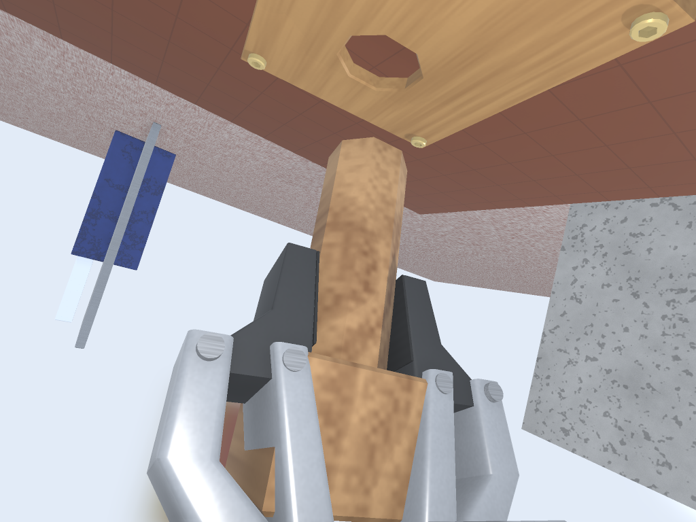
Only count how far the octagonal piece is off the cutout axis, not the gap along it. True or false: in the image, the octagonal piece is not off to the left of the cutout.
True
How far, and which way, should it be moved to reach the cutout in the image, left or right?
4.8 mm left
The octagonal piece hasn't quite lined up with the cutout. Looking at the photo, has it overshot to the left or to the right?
It has overshot to the right.
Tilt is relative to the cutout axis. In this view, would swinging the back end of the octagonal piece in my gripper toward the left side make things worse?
No
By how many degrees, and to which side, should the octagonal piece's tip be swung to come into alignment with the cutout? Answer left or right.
5 degrees, right
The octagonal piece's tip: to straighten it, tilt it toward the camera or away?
Toward, by 17°.
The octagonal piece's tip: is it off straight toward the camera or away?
Away, by 17°.
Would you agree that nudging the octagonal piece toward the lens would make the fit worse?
Yes
